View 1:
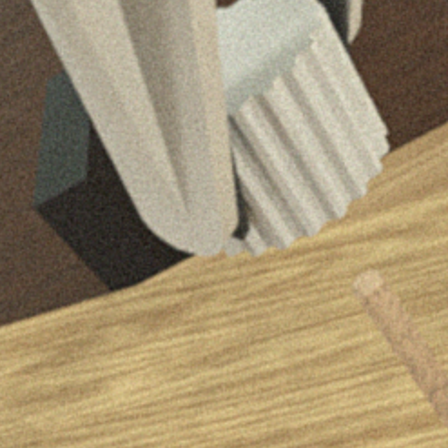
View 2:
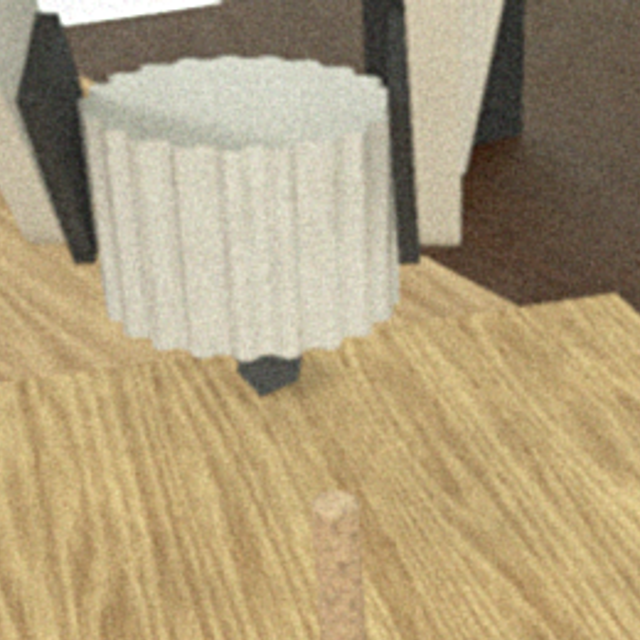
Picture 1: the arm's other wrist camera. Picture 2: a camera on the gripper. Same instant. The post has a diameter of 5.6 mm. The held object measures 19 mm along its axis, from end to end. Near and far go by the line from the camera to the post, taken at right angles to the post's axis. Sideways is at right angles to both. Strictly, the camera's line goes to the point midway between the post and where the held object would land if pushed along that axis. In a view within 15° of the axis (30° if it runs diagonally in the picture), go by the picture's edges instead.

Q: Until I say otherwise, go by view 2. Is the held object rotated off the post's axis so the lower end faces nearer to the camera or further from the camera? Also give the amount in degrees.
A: 1.1° further
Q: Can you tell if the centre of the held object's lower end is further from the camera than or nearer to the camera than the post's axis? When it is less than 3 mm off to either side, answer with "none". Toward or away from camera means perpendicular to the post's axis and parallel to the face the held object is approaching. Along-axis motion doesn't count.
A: Nearer
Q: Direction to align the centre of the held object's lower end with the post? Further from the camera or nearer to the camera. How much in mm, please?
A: 4.9 mm further
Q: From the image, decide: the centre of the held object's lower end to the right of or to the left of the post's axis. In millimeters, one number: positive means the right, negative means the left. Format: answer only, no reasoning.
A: -6.8
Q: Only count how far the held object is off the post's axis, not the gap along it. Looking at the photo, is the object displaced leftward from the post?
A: Yes
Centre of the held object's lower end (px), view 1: (291, 180)
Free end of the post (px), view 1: (366, 281)
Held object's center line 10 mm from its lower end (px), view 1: (255, 121)
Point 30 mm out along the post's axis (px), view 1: (270, 138)
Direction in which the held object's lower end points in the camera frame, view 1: [0.38, 0.61, 0.70]
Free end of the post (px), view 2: (334, 501)
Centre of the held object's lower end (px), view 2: (253, 295)
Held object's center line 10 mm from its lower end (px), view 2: (247, 198)
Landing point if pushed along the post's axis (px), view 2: (275, 528)
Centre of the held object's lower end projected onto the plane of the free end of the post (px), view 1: (380, 310)
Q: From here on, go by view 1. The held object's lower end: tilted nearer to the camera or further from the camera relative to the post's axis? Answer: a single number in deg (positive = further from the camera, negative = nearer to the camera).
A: -0.6
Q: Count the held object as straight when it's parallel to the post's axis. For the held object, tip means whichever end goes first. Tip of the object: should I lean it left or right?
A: Right.
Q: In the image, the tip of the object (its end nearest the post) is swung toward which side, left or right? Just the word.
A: left
